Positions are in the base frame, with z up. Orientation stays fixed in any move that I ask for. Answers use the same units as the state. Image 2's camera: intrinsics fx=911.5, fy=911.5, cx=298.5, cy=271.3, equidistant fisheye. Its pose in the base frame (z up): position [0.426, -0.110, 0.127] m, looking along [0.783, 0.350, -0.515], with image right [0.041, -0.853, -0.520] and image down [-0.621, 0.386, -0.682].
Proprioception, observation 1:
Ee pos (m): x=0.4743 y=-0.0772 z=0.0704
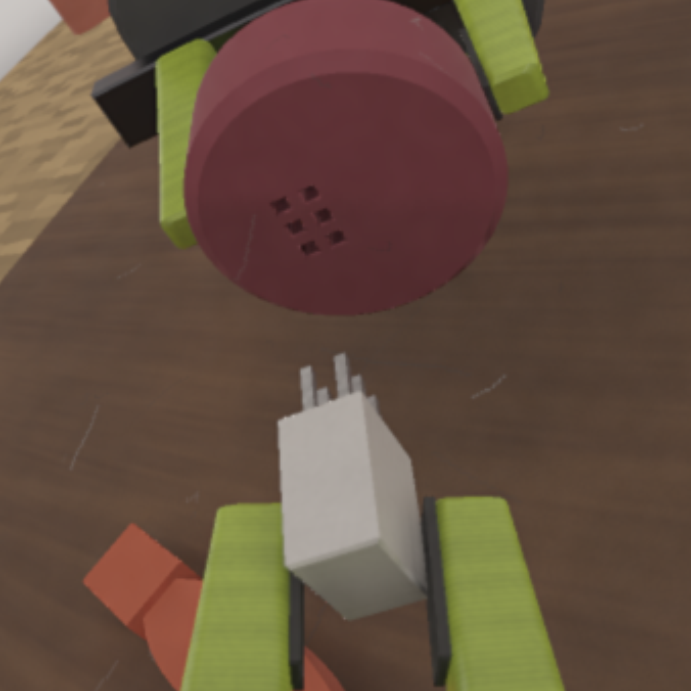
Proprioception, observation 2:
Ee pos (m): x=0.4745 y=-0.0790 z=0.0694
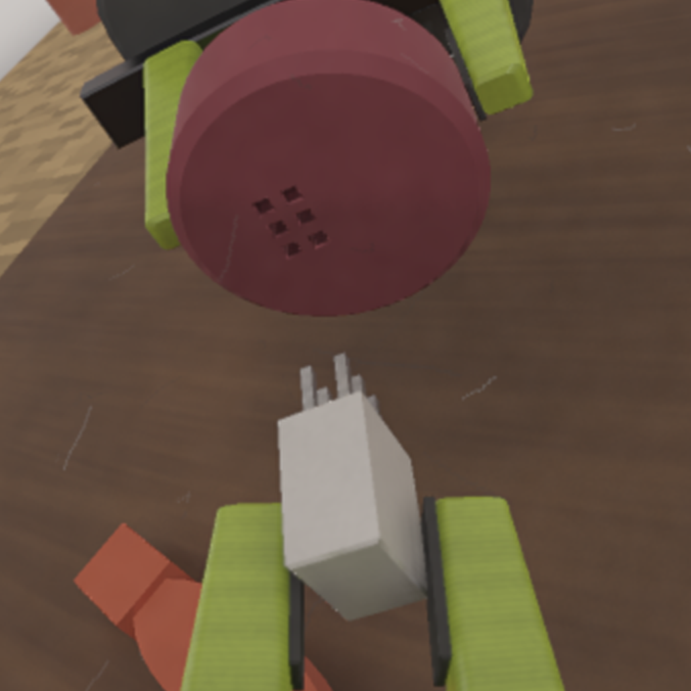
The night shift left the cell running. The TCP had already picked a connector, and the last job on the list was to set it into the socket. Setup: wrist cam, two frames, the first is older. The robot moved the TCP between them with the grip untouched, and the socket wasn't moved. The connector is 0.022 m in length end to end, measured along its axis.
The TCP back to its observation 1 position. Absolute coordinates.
x=0.4743 y=-0.0772 z=0.0704

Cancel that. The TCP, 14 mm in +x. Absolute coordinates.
x=0.4885 y=-0.0790 z=0.0694
